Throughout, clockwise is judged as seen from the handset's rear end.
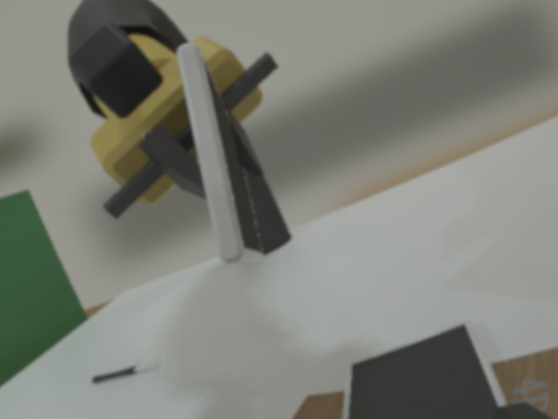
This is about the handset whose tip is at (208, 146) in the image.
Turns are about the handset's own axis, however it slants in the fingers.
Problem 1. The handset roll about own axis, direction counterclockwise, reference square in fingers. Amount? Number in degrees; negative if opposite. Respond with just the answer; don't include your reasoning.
31
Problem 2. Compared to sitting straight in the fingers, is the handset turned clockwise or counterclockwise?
Counterclockwise
